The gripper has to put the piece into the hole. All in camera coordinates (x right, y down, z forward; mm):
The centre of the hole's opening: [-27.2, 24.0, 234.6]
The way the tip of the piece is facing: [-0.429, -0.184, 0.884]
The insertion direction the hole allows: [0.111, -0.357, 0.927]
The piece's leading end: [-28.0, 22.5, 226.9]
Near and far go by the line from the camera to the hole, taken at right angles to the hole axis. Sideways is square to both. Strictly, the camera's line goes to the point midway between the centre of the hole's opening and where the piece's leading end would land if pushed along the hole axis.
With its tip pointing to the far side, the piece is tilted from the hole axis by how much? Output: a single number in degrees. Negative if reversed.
+23.2
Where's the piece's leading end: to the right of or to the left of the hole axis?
Left
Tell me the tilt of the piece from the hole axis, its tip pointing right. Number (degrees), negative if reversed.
-24.2
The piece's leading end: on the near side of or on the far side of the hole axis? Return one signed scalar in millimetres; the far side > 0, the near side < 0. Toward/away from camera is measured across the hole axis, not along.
-3.7
